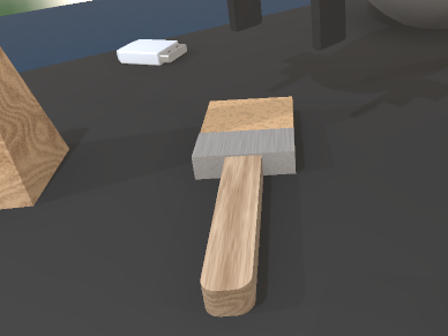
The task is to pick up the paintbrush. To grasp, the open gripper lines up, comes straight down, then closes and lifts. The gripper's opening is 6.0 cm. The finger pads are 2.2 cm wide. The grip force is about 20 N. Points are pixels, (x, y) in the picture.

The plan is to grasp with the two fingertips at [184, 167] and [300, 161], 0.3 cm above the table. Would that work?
Yes
